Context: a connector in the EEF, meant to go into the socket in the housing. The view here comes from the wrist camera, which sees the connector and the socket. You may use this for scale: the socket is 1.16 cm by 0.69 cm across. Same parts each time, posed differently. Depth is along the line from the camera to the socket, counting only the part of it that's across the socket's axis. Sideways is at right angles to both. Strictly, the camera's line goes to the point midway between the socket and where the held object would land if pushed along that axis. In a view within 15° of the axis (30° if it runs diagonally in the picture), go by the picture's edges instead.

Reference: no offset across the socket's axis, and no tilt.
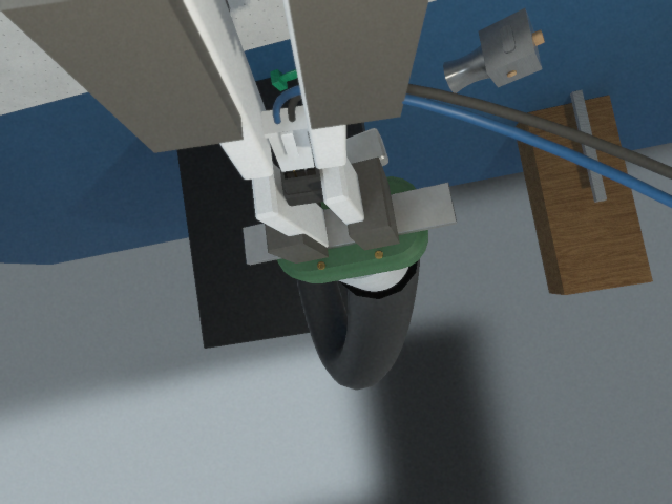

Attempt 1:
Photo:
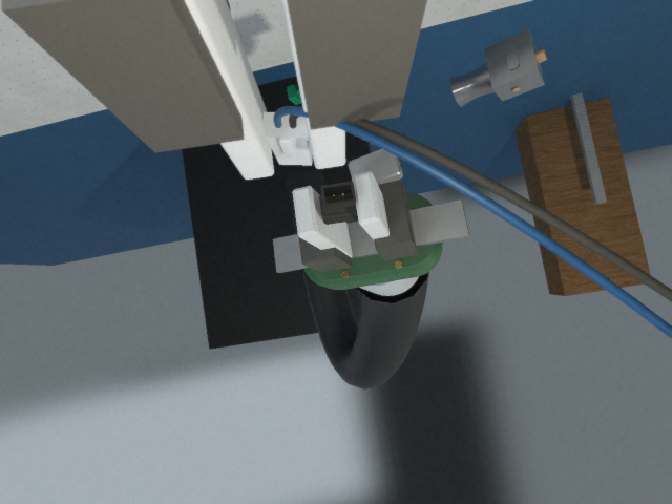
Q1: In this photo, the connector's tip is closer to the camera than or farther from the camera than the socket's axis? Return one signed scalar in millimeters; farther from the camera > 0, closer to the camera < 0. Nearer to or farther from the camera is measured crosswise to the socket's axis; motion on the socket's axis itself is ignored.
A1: 6
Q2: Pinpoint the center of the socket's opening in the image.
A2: [338, 193]
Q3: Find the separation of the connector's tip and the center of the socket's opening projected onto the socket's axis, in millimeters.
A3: 30

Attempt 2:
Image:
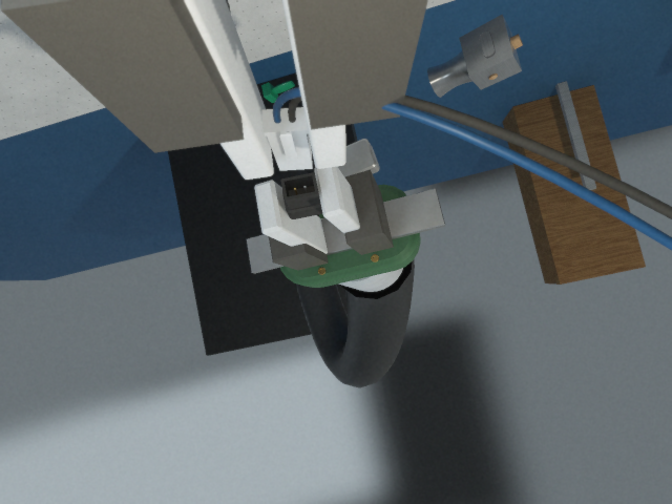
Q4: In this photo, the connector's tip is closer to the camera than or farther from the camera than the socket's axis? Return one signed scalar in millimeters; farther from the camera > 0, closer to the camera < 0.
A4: 0
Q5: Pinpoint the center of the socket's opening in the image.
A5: [299, 186]
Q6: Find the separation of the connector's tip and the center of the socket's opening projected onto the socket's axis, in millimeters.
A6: 23

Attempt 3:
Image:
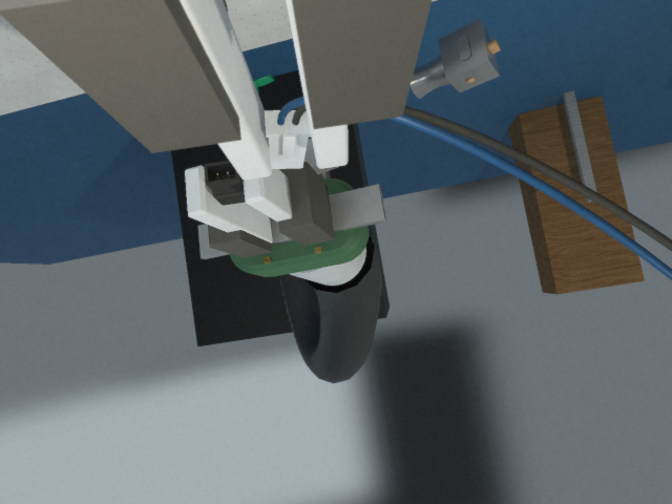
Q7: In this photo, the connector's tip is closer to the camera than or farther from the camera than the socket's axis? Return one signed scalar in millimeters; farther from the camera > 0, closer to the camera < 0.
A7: -22
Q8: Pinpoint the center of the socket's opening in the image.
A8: [221, 172]
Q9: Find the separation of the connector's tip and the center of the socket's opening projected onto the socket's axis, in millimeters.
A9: 26

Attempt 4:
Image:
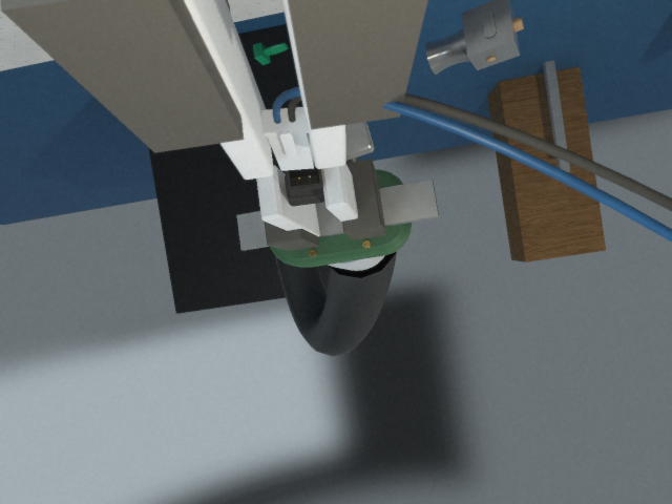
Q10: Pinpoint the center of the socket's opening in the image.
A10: [304, 176]
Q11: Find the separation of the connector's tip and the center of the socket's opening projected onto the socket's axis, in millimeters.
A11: 19

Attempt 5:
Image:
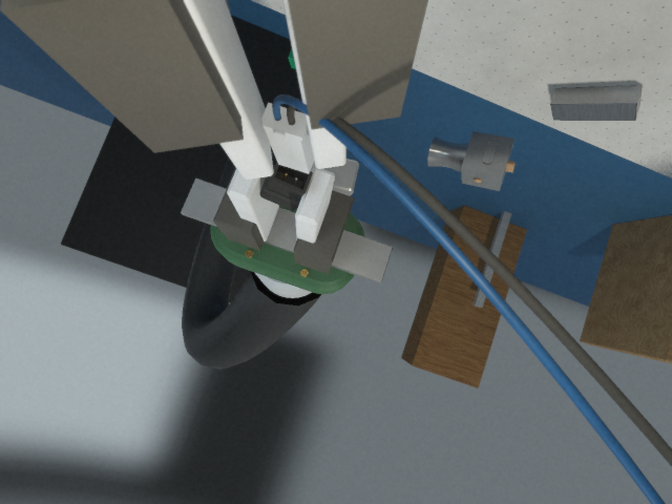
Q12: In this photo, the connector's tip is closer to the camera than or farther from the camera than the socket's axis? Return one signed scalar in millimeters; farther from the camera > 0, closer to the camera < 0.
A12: 1
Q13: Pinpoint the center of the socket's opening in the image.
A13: [292, 175]
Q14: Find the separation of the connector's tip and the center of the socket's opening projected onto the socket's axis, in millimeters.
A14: 12

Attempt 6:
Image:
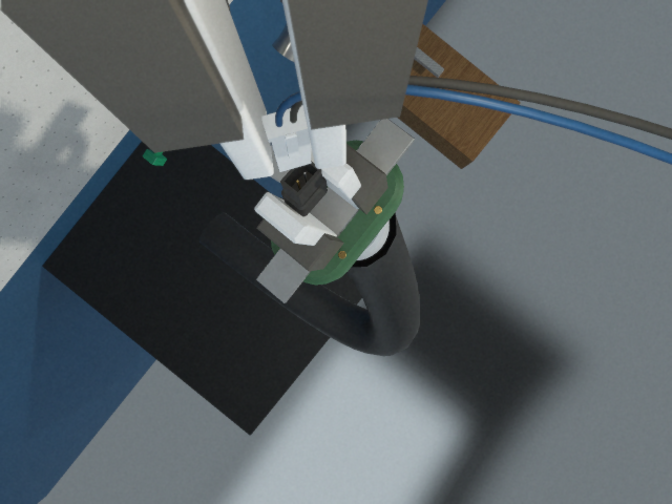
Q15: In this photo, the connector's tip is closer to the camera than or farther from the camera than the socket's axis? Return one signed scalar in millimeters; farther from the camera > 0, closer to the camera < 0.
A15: 2
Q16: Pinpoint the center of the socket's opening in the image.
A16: [300, 175]
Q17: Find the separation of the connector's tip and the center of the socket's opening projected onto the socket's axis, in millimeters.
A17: 12
